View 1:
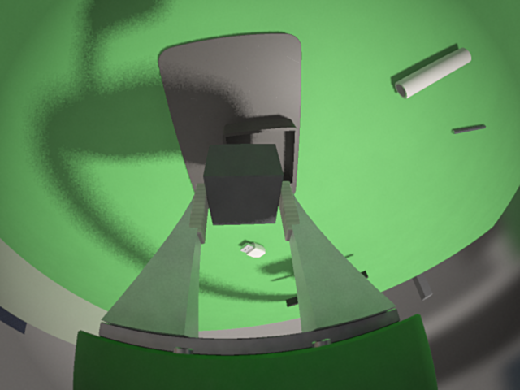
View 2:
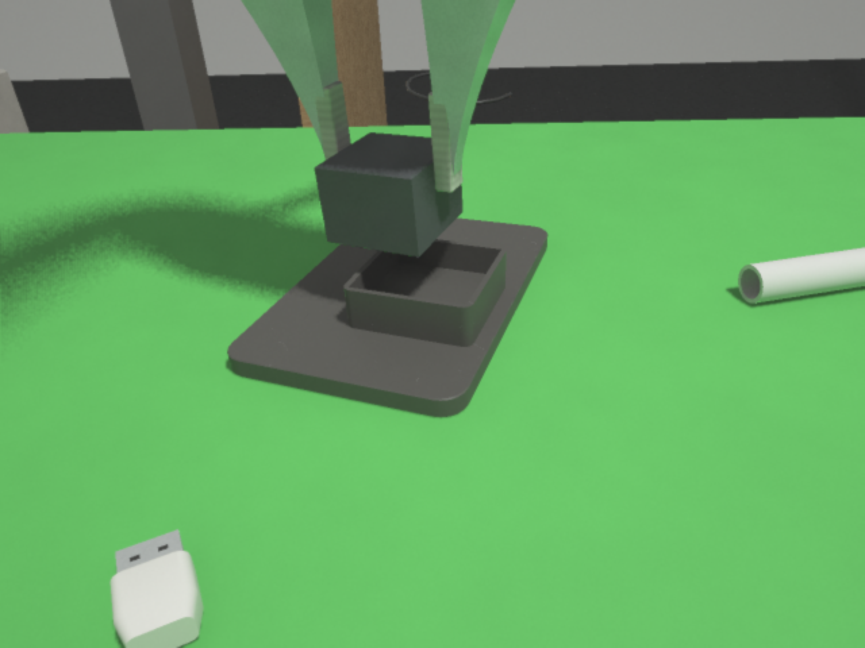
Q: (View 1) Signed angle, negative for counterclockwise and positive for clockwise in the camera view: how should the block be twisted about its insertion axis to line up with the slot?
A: -6°
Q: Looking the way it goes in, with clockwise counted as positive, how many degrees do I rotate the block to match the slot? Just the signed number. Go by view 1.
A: -6
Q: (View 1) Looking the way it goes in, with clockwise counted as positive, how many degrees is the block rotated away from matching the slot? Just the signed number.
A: +6
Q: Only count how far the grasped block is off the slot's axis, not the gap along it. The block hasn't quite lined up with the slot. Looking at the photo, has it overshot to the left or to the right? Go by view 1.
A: It has overshot to the left.
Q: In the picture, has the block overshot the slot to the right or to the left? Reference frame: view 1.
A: It has overshot to the left.
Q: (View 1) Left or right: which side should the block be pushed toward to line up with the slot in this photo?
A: right
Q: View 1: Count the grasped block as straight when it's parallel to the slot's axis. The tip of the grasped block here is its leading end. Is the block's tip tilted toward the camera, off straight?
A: Yes.
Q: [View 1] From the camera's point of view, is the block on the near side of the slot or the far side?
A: The near side.
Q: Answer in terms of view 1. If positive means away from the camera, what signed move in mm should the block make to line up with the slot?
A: +5 mm
